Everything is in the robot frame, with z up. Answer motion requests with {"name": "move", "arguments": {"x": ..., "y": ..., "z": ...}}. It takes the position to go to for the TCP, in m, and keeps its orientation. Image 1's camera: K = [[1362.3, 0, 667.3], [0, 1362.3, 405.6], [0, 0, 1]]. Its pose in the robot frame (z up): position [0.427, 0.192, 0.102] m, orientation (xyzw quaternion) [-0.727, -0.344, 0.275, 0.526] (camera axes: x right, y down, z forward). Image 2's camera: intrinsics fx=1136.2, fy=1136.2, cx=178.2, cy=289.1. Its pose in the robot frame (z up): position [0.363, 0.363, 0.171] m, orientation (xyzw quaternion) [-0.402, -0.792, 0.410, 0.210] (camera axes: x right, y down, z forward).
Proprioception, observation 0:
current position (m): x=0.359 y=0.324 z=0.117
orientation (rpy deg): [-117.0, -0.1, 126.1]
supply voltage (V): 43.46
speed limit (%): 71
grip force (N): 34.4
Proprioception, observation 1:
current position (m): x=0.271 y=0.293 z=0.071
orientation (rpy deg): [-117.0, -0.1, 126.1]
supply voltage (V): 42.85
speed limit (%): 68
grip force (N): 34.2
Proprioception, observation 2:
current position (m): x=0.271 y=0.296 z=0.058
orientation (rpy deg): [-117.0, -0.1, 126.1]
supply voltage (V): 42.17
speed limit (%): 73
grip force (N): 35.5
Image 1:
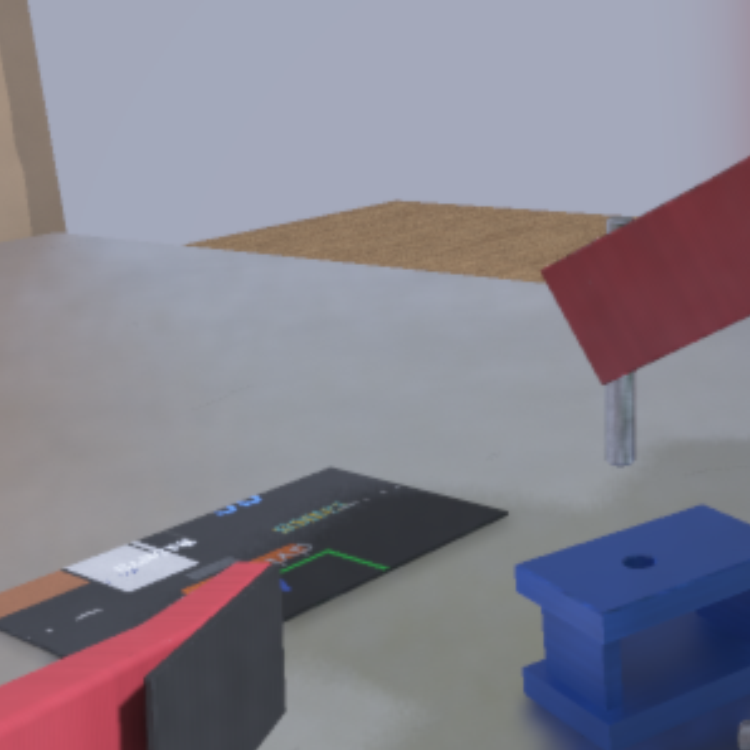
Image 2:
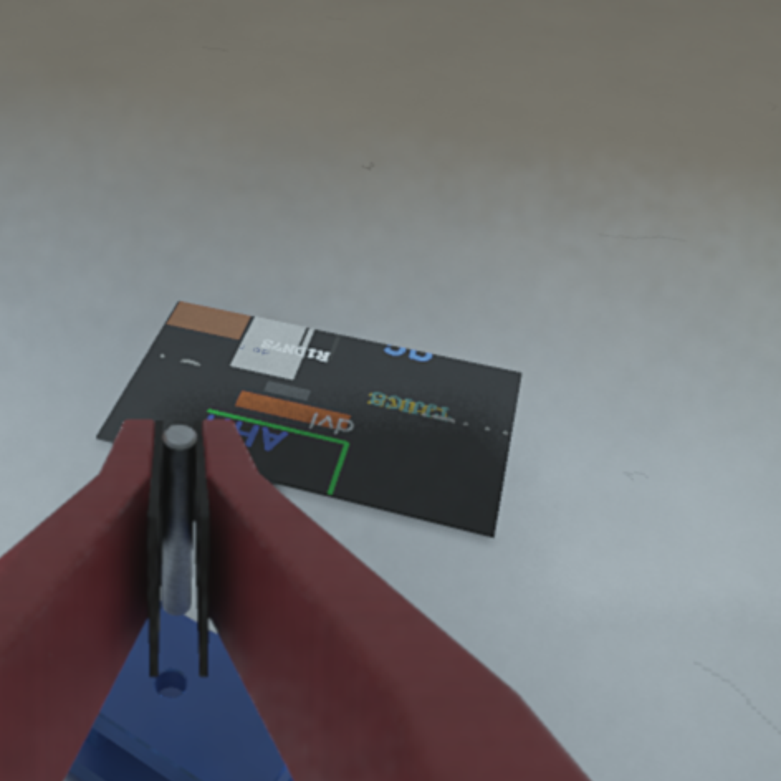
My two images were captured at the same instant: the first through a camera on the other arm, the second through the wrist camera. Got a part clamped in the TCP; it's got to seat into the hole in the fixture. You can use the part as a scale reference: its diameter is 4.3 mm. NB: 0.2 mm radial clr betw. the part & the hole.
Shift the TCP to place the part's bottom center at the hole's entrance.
{"name": "move", "arguments": {"x": 0.274, "y": 0.297, "z": 0.043}}
